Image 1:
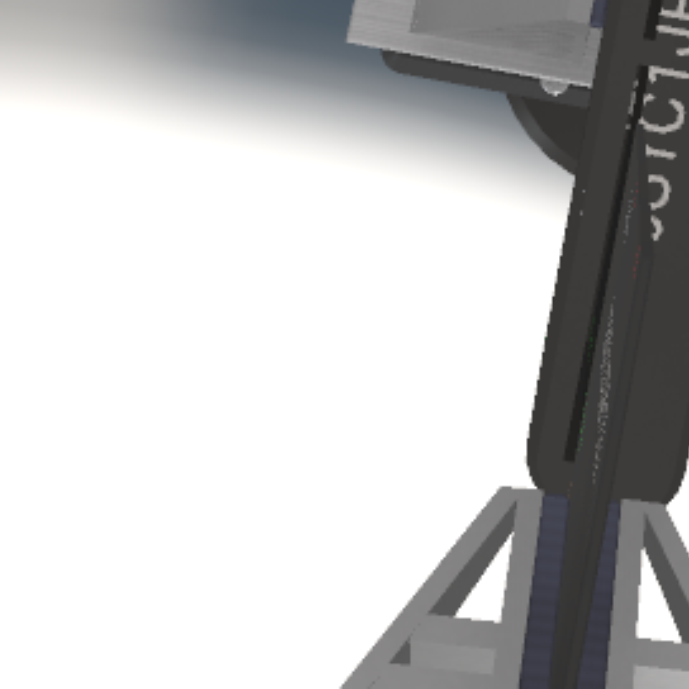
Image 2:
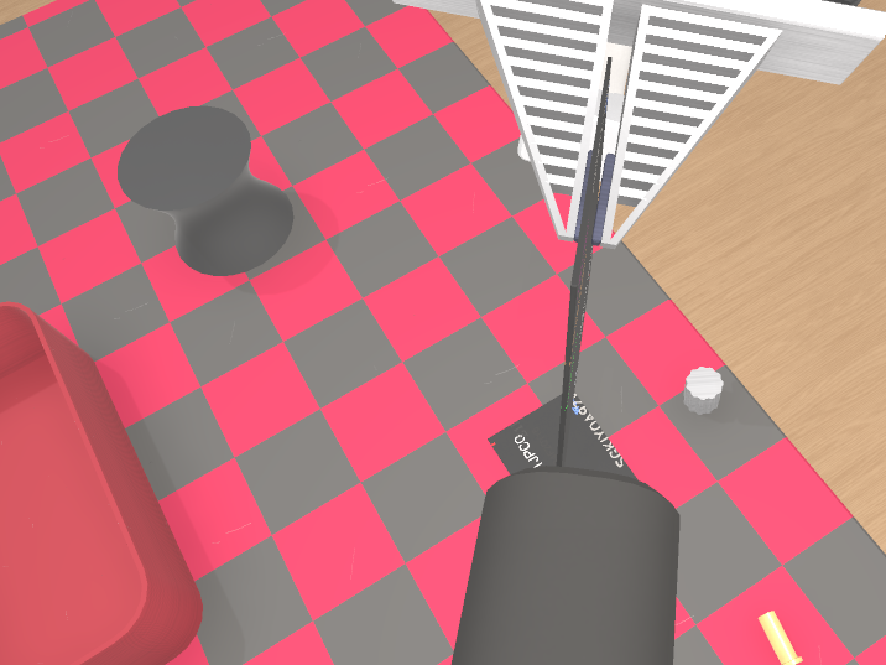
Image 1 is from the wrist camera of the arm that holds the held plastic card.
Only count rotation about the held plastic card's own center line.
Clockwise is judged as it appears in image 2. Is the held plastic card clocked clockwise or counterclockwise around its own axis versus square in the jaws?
counterclockwise
